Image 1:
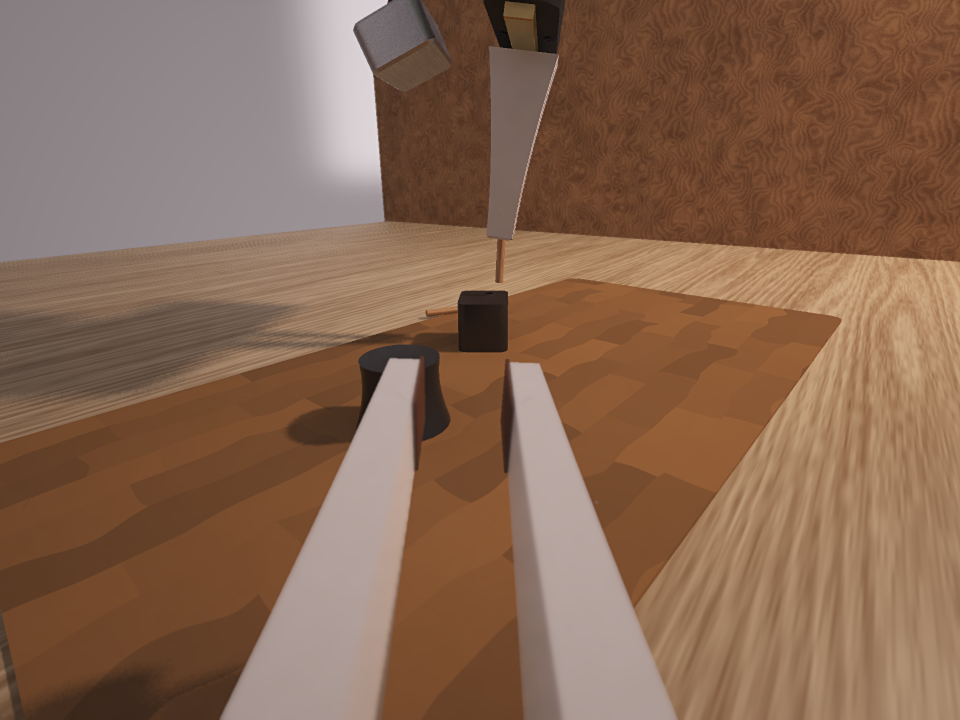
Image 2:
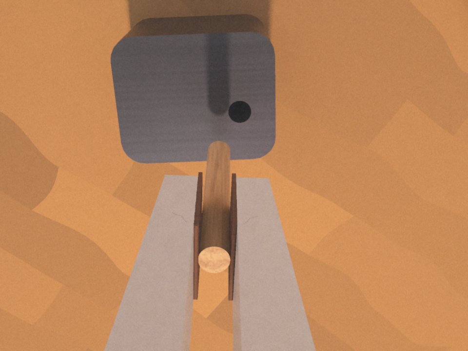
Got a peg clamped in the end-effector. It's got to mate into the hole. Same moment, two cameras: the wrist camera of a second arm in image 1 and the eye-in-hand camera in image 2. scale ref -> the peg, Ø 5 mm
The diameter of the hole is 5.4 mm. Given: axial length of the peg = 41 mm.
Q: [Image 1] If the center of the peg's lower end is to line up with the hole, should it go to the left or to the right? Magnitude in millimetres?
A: 6.3 mm left
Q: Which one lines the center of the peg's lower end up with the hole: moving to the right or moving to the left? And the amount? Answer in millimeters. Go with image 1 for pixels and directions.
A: 6.3 mm left
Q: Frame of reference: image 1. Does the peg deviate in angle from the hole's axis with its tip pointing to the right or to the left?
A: Left
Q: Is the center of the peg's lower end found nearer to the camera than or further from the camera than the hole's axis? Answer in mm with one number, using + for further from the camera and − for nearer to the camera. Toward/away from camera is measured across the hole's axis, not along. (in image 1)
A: -5.2
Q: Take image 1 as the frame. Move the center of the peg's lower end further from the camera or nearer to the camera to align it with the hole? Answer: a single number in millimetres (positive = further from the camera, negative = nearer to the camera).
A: 5.2
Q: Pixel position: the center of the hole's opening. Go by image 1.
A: (489, 293)
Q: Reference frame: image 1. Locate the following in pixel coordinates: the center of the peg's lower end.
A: (499, 282)
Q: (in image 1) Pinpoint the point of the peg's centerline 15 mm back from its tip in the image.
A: (500, 257)
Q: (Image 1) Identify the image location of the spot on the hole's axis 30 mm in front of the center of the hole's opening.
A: (488, 245)
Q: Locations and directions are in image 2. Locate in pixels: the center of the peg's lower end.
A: (219, 151)
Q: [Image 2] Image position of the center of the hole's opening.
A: (239, 111)
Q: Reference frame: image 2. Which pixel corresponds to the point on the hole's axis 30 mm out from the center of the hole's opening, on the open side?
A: (243, 160)
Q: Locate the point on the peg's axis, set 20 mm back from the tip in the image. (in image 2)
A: (217, 194)
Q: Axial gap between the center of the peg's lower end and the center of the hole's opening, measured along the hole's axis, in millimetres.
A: 8.2 mm
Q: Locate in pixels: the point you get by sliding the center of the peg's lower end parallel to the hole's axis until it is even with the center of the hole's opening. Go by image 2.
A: (219, 138)
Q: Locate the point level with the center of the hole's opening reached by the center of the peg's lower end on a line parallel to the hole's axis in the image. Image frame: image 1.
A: (499, 295)
